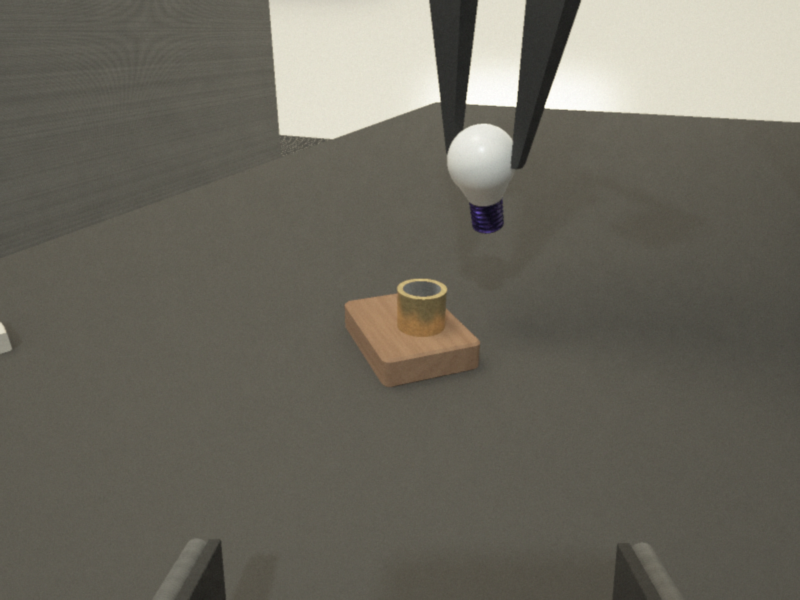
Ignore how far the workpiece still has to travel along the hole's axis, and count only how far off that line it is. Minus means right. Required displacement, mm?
22 mm
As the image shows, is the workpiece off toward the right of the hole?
Yes
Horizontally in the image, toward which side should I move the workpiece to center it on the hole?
The left.
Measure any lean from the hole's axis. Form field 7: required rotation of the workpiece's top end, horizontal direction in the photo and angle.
Right, 9°
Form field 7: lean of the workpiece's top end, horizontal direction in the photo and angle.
Left, 9°
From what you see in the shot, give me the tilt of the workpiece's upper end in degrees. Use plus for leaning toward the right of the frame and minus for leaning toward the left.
-9°
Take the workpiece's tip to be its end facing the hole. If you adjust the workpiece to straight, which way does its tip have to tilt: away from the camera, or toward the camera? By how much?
Toward the camera, 16 degrees
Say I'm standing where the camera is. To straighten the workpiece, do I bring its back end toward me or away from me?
Away
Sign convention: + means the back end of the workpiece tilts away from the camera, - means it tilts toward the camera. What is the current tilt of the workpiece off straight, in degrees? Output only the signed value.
-16
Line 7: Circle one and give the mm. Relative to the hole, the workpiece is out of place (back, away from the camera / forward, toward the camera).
Back, away from the camera, 26 mm
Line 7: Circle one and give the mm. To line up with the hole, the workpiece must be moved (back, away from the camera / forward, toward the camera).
Forward, toward the camera, 26 mm
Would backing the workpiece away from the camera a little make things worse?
Yes
